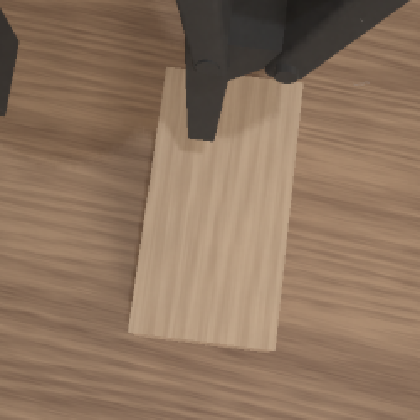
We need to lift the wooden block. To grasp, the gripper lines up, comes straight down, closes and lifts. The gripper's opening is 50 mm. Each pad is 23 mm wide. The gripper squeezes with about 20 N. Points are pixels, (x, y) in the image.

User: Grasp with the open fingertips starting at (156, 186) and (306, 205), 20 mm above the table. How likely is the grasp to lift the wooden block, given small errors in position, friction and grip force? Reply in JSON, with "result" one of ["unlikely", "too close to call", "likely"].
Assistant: {"result": "too close to call"}
